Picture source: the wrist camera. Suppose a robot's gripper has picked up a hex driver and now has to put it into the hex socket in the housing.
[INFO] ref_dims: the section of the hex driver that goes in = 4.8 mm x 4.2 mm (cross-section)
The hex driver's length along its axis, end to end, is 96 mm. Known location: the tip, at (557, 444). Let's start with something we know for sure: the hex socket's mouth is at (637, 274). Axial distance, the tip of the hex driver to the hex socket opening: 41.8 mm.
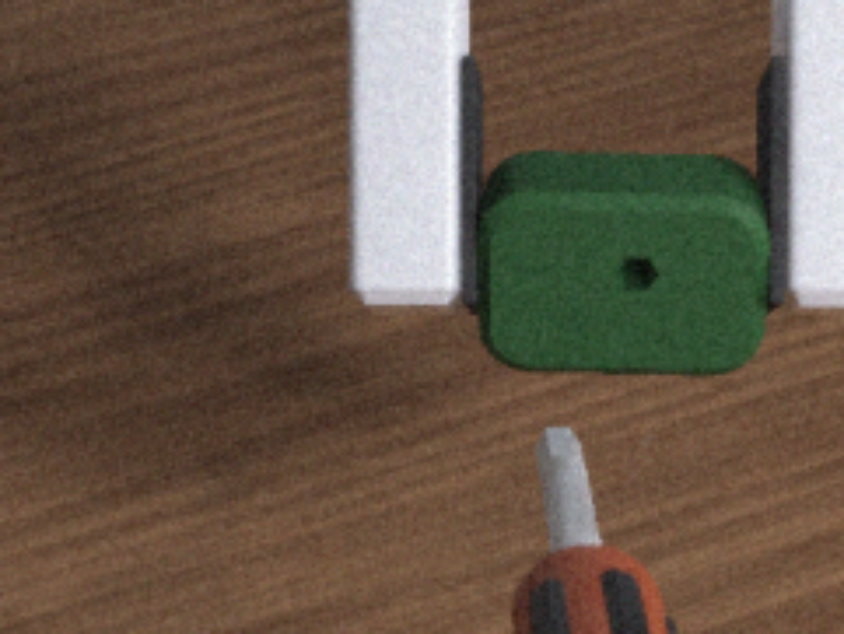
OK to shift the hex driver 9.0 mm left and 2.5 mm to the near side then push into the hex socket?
No. That move goes the wrong way. Tilt the hex driver's tail end 4 degrees left and 7 degrees to the far side, pivoting on its tip. Roll it 2 degrees clockwise, as seen from its tail end. Move the hex driver 9.0 mm right and 2.5 mm to the near side. Then slide it straight in.
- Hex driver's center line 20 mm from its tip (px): (568, 510)
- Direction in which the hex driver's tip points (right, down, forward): [-0.08, -0.37, 0.92]
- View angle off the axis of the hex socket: 22 degrees
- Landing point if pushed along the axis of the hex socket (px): (563, 292)
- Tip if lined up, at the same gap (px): (642, 424)
